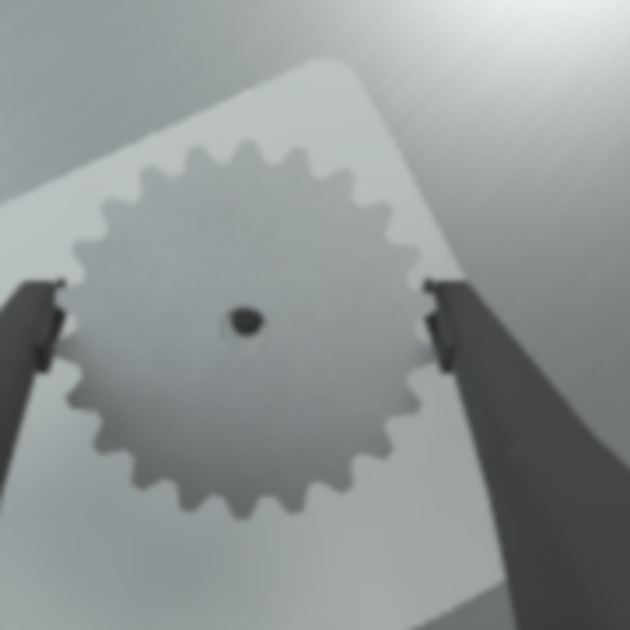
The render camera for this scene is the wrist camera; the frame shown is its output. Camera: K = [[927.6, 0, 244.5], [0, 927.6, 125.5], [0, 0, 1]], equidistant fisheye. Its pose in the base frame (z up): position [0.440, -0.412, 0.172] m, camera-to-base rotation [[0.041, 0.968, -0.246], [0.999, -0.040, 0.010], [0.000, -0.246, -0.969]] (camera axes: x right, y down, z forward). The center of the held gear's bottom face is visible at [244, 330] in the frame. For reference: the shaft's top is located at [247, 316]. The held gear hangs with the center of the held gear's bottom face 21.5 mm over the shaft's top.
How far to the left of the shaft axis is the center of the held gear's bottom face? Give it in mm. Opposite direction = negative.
0

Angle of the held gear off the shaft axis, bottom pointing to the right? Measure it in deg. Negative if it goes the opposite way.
0.0

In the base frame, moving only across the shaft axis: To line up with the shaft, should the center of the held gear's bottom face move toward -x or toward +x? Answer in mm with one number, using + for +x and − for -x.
-3

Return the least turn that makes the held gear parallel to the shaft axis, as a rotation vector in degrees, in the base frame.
[0, 0, 0]

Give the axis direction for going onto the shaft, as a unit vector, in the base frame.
[0.00, 0.00, -1.00]

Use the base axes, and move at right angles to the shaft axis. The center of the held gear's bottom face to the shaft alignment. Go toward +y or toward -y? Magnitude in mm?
0 mm

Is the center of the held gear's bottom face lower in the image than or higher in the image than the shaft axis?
Lower

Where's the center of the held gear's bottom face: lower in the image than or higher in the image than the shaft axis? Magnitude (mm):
Lower, 3 mm

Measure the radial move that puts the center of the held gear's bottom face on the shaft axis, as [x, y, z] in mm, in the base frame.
[-2.9, 0.5, 0.0]
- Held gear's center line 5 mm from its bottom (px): [244, 329]
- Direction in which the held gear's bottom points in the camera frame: [0.00, 0.24, 0.97]
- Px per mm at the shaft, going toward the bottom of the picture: 6.3
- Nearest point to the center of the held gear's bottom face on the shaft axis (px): [247, 309]
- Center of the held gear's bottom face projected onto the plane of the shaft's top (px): [244, 334]
